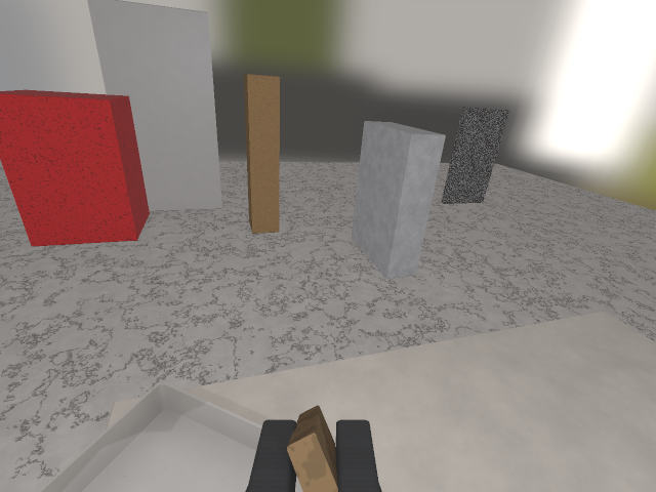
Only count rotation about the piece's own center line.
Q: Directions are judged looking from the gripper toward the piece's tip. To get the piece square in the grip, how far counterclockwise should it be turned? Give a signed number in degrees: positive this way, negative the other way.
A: -25
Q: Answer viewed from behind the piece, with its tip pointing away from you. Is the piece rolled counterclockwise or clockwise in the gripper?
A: Counterclockwise
